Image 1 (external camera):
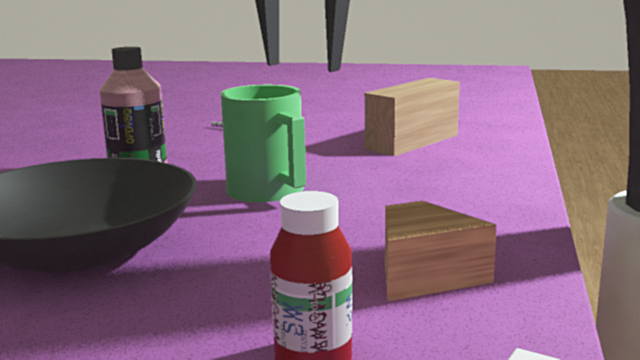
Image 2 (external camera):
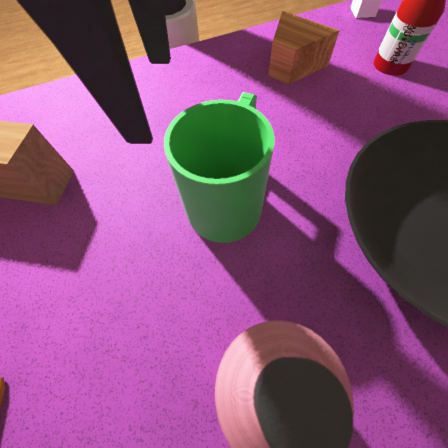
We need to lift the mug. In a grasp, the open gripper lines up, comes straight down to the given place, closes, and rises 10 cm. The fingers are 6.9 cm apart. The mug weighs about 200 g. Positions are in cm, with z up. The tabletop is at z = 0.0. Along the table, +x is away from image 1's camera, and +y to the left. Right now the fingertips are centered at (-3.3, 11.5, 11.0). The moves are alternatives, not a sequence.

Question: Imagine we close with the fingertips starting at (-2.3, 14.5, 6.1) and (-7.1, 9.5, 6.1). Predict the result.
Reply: A finger hits the mug on the way in.

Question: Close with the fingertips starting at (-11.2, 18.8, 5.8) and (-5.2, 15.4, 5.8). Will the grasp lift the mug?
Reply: Yes.

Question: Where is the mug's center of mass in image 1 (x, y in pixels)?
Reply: (266, 149)

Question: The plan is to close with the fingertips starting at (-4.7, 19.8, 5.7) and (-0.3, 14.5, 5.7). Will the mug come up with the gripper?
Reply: No

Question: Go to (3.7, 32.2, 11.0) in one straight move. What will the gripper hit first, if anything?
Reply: The bottle

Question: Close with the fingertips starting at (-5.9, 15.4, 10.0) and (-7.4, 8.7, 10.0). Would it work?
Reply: No

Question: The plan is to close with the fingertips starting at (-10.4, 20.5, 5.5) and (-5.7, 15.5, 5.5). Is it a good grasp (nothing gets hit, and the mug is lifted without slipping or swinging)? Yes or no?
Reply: Yes

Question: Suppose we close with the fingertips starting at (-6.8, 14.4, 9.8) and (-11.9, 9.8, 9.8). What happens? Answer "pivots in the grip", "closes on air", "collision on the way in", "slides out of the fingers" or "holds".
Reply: closes on air

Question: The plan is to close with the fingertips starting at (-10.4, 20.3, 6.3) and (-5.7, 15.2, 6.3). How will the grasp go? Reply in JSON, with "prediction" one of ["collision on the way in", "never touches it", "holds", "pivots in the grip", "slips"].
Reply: {"prediction": "holds"}

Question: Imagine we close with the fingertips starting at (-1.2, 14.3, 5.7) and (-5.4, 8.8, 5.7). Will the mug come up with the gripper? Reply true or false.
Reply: false
